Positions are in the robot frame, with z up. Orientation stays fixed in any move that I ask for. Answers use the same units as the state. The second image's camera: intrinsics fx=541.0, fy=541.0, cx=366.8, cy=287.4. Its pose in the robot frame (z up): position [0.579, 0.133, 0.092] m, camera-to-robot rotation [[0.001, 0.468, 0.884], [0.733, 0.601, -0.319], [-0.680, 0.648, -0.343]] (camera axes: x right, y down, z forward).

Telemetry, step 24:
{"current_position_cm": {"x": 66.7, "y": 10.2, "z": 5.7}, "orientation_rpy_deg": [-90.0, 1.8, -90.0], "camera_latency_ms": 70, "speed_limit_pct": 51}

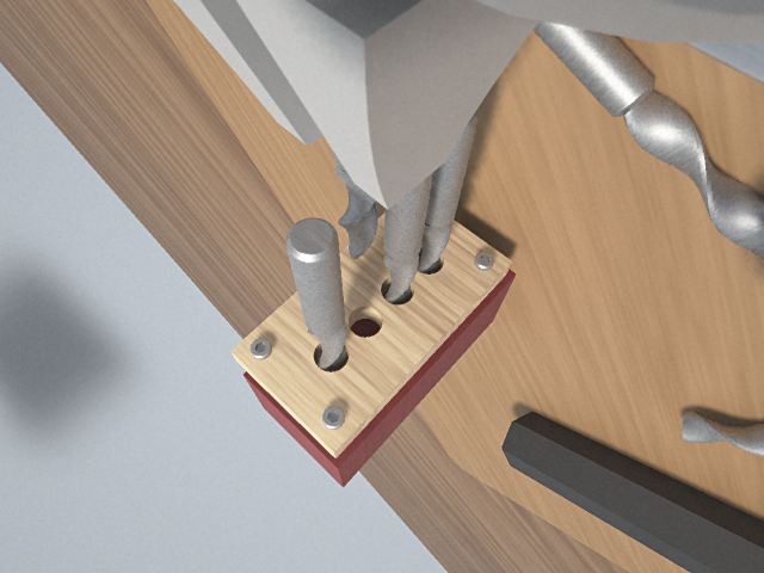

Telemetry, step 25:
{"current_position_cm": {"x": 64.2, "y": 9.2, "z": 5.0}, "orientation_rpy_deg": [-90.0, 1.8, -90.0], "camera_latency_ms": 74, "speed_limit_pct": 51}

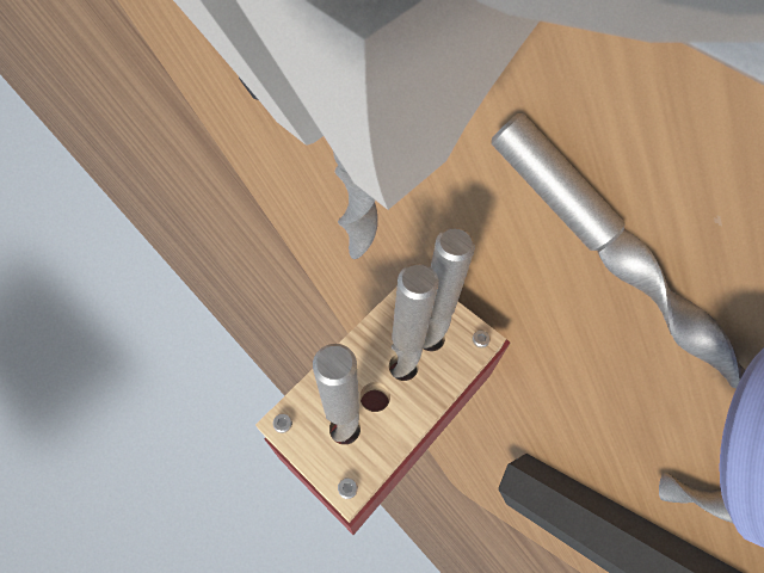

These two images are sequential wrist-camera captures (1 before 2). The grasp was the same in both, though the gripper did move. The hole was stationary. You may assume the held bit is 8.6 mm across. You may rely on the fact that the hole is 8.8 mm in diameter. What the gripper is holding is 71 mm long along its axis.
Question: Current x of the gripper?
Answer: 64.2 cm
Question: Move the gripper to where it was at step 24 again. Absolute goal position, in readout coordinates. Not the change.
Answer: {"x": 66.7, "y": 10.2, "z": 5.7}
